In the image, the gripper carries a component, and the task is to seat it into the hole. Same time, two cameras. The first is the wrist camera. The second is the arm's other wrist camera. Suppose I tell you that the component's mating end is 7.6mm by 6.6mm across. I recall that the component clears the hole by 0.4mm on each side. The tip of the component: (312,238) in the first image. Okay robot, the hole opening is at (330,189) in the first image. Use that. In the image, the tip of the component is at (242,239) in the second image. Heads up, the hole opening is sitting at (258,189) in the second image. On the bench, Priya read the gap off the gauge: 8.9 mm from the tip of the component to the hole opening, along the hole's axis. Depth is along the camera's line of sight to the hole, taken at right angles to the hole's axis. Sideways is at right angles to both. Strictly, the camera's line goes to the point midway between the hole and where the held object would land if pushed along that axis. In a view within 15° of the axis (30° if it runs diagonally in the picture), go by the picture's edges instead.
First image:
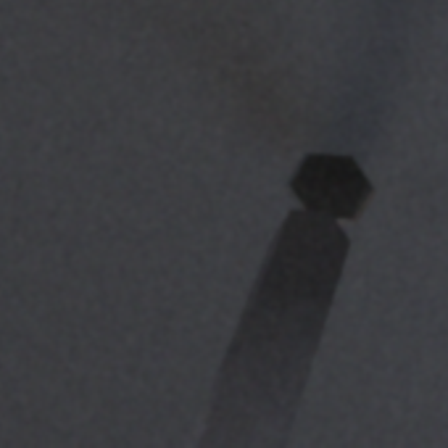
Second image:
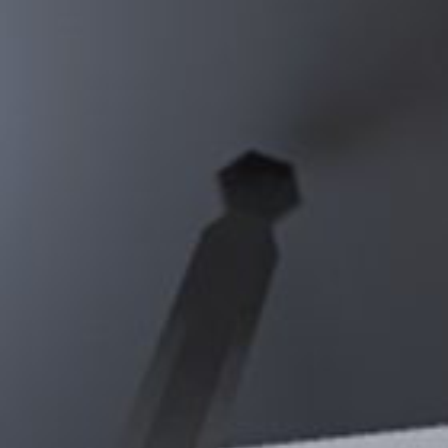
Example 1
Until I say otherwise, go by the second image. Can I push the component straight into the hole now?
Yes. It's lined up and straight, so guide it straight in.
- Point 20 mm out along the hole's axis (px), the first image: (287,308)
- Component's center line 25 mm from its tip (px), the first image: (250,409)
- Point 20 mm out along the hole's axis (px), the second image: (215,310)
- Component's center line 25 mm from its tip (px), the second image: (180,414)
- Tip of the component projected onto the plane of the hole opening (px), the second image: (259,189)
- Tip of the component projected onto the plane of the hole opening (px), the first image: (330,188)
